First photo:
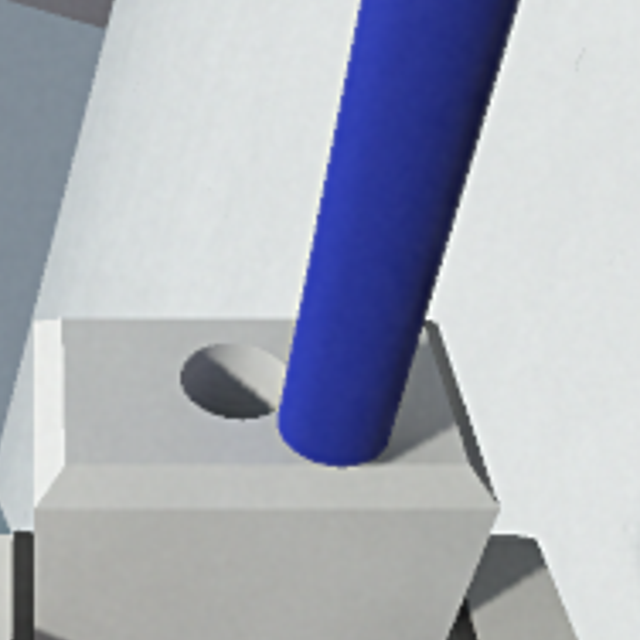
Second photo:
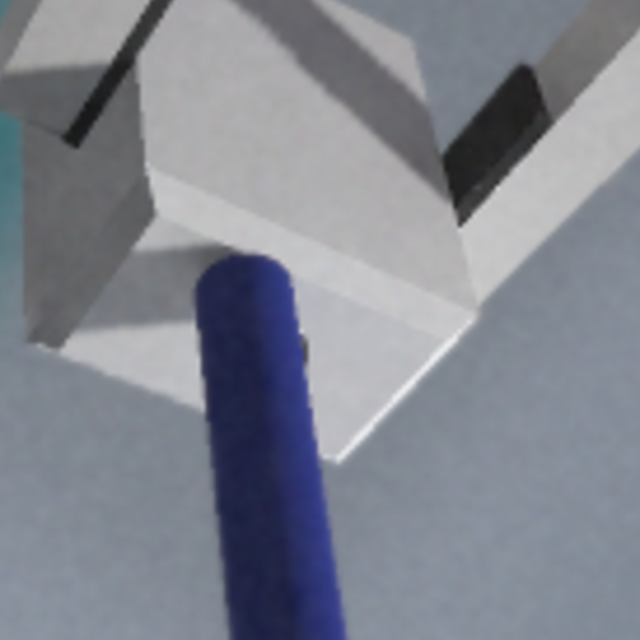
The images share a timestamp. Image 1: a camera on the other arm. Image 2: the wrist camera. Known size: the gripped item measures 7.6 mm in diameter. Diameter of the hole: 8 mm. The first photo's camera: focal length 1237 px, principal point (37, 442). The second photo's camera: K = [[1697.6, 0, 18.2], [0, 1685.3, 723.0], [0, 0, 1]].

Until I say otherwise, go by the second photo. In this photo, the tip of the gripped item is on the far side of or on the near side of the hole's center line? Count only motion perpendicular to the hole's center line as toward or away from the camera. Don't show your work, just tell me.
near side
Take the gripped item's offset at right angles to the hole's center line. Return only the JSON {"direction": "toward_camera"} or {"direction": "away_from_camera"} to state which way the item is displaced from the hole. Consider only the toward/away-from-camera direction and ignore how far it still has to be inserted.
{"direction": "toward_camera"}
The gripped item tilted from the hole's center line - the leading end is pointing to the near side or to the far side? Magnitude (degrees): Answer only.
0 degrees
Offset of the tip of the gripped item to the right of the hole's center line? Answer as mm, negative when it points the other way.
-1
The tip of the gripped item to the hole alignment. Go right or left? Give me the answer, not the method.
right
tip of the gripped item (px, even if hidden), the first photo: (330, 436)
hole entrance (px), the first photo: (235, 380)
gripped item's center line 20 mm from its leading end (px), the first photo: (391, 192)
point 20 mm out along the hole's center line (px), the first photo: (274, 139)
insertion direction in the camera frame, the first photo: [0.00, 0.69, 0.72]
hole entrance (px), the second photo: (260, 357)
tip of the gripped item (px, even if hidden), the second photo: (241, 283)
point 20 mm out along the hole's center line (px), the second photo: (284, 541)
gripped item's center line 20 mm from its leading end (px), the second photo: (265, 470)
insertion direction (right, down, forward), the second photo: [-0.01, -0.81, 0.58]
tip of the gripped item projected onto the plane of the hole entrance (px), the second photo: (241, 280)
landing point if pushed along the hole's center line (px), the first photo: (329, 440)
